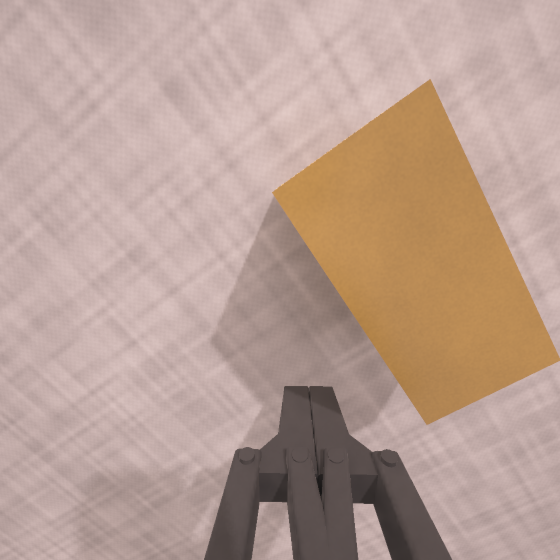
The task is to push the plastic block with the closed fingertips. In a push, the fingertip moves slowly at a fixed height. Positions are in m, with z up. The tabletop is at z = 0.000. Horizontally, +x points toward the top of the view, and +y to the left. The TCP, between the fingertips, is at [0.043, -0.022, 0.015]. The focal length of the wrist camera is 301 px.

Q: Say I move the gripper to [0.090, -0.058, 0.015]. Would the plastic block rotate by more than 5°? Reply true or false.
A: true

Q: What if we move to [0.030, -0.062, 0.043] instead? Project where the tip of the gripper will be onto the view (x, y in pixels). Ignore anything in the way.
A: [436, 490]

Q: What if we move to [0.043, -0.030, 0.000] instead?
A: [324, 375]
